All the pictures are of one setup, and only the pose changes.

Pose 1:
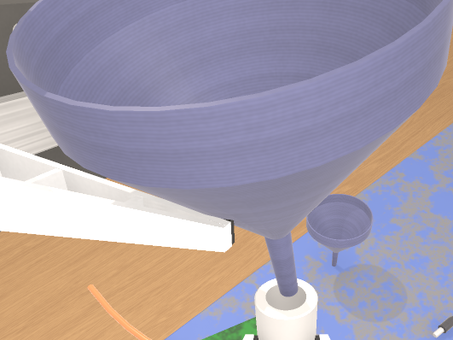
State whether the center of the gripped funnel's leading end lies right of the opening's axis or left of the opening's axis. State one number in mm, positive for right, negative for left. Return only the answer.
+0.8
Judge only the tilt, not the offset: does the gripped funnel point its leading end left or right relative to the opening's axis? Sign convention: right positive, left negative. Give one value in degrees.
+7
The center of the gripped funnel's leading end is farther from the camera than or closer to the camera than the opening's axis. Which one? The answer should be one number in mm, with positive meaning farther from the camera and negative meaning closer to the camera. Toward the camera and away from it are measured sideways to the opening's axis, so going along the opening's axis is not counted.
+2.0
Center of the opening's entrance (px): [286, 296]

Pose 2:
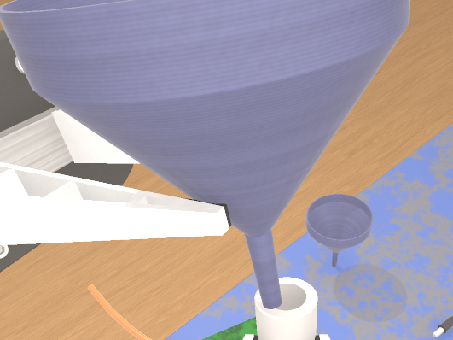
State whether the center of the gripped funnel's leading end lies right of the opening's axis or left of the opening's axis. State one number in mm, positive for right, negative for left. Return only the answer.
-3.7
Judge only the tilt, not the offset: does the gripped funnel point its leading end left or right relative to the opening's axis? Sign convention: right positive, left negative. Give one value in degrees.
+7
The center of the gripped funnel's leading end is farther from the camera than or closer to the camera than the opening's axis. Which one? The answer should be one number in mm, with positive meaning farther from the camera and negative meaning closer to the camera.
-2.8
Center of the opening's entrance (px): [286, 296]

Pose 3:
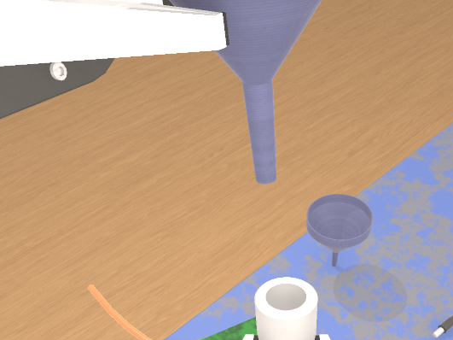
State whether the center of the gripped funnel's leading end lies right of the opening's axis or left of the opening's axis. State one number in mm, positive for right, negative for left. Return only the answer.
-4.0
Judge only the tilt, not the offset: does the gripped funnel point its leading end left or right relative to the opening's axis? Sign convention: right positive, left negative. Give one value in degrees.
+2
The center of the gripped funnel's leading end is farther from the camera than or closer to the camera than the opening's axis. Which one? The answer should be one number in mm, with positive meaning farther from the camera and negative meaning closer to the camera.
+10.4
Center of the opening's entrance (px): [286, 296]

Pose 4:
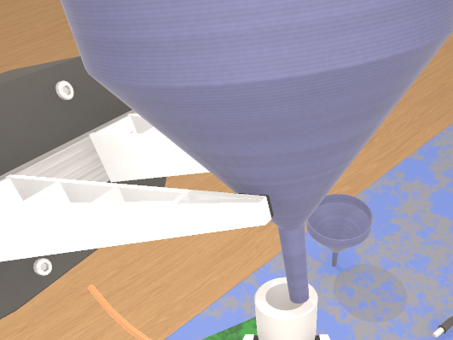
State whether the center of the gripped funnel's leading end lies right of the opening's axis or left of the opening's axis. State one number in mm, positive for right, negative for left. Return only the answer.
+3.5
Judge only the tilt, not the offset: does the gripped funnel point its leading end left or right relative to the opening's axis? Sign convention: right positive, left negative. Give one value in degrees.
+5
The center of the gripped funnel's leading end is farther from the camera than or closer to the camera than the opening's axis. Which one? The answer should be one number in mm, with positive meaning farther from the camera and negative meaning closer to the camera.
-1.6
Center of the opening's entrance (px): [286, 296]

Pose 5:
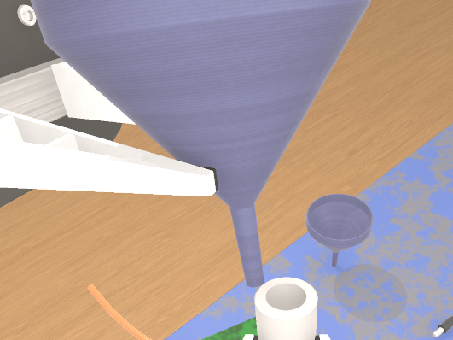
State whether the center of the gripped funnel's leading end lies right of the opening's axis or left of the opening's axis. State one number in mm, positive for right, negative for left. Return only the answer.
-8.1
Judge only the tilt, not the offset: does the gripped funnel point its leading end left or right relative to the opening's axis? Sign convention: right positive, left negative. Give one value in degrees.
+5
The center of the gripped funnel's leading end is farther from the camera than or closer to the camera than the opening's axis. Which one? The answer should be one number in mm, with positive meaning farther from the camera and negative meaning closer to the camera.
+5.5
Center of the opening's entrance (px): [286, 296]

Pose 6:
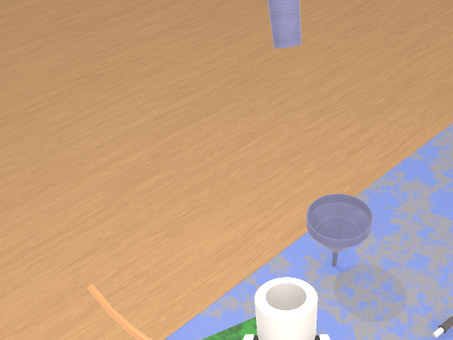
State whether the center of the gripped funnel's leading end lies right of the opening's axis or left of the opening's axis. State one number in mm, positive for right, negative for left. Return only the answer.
+1.0
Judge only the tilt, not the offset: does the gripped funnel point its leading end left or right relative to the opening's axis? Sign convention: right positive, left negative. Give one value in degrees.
+5
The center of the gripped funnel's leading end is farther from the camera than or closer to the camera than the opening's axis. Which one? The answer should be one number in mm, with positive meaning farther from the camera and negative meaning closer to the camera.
+2.0
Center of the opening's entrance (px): [286, 296]

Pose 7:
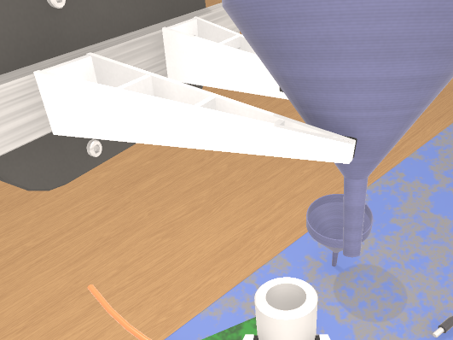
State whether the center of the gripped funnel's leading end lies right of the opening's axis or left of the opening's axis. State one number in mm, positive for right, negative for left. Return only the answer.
+17.5
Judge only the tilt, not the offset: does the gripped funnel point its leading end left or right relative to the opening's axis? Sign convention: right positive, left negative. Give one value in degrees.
+2
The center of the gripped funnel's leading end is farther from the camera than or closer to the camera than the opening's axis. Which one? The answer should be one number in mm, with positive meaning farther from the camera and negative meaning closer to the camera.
+18.1
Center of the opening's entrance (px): [286, 296]

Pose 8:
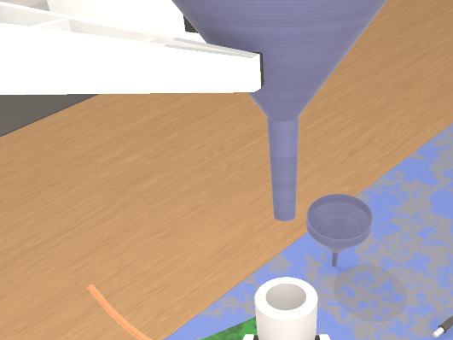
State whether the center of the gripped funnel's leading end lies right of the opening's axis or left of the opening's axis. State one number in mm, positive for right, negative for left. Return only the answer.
0.0
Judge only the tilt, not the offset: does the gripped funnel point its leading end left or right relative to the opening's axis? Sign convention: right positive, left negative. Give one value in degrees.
0
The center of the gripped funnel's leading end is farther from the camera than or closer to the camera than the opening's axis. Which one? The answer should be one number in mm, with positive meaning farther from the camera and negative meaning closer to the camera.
0.0
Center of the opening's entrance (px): [286, 296]
